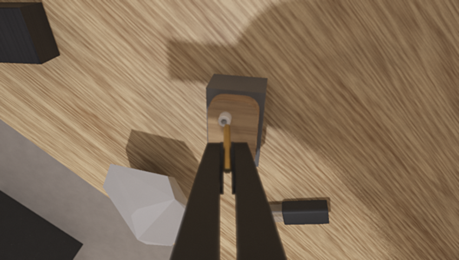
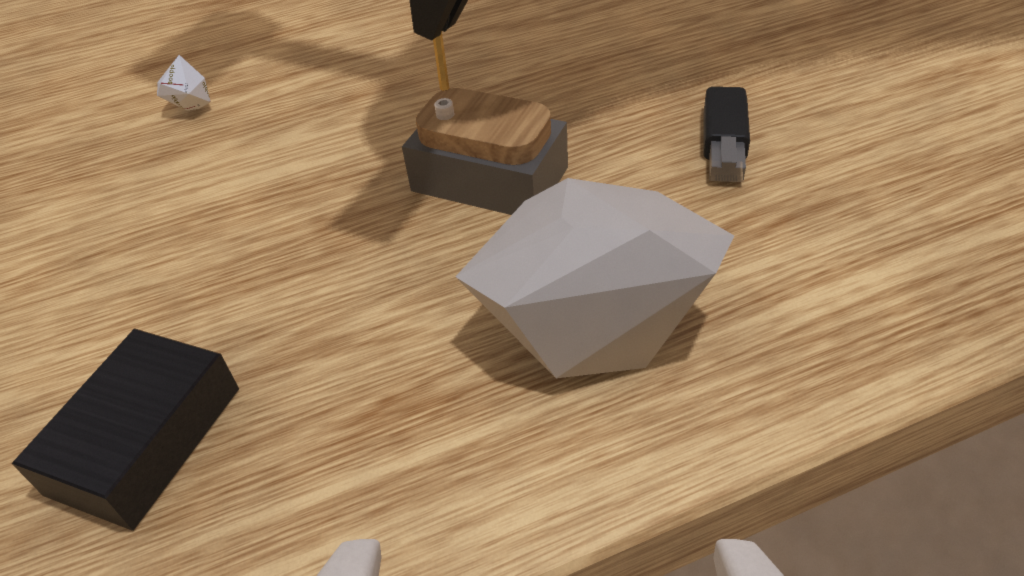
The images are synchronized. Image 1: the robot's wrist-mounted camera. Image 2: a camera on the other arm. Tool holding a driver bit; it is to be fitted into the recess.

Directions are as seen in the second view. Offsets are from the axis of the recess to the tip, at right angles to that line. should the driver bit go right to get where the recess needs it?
no
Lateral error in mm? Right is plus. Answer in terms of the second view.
1.2 mm
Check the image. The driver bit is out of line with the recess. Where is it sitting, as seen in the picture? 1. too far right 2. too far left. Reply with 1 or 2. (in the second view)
1
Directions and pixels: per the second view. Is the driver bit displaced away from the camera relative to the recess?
Yes
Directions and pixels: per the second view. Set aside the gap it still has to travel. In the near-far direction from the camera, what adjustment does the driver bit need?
Move it nearer the camera.
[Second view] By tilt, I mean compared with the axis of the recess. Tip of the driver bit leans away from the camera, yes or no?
No
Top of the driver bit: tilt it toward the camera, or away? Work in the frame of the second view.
Toward
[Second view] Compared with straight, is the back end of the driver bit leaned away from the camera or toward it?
Away from the camera
